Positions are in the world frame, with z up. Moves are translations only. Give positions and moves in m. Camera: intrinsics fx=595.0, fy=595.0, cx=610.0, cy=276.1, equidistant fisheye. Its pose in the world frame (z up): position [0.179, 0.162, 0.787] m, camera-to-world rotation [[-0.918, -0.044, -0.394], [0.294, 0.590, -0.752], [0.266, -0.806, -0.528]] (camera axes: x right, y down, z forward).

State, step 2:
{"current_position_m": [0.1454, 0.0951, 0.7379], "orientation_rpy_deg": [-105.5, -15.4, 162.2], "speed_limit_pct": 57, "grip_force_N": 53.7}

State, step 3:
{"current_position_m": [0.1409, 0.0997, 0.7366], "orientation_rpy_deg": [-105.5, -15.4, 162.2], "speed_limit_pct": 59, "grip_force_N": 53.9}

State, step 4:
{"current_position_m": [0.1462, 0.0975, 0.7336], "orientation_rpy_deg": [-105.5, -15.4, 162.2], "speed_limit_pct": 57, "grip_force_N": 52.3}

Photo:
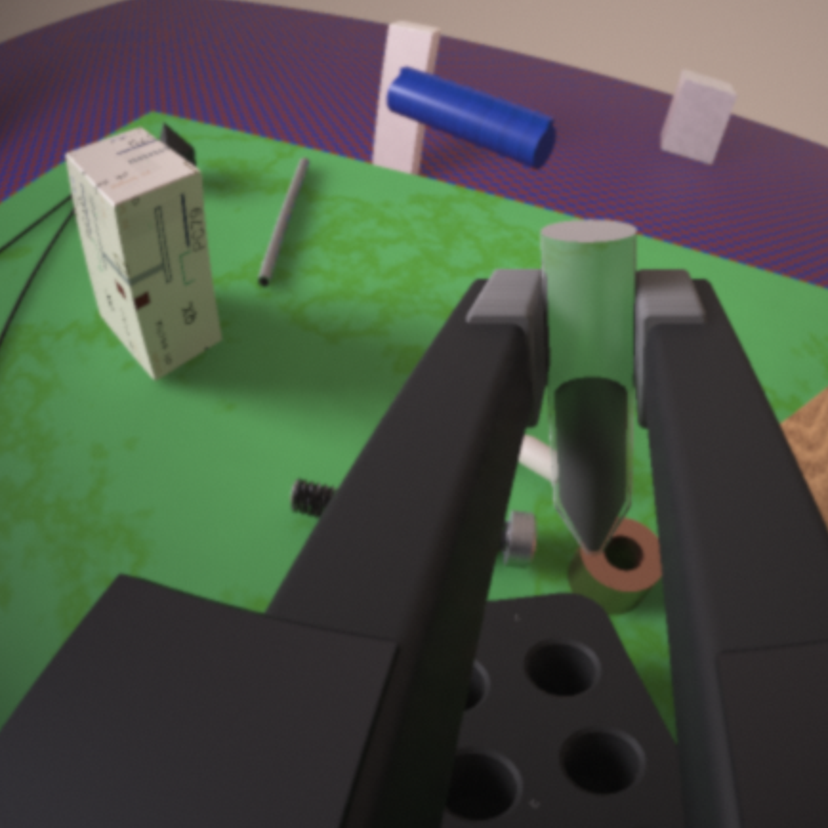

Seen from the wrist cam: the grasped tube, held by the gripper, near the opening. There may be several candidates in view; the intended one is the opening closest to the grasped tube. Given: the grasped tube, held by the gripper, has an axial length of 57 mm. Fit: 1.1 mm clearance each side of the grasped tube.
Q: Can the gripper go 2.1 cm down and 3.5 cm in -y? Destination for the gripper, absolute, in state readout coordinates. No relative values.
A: [0.1462, 0.0625, 0.7126]
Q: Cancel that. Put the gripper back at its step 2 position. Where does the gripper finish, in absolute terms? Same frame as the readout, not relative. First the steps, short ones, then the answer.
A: Now at [0.1462, 0.0975, 0.7336]
Move by [-0.0008, -0.0024, 0.0043]
x: 0.1462 - 0.0008 = 0.1454
y: 0.0975 - 0.0024 = 0.0951
z: 0.7336 + 0.0043 = 0.7379
Final answer: [0.1454, 0.0951, 0.7379]
